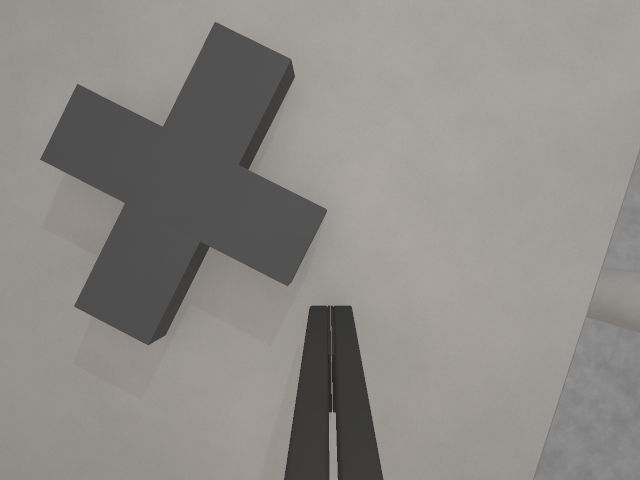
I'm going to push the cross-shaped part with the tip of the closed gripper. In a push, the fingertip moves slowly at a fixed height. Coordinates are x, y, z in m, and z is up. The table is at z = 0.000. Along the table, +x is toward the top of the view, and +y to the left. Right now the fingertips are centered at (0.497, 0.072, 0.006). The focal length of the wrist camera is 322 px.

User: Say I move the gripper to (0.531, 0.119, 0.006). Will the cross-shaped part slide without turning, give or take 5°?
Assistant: Yes
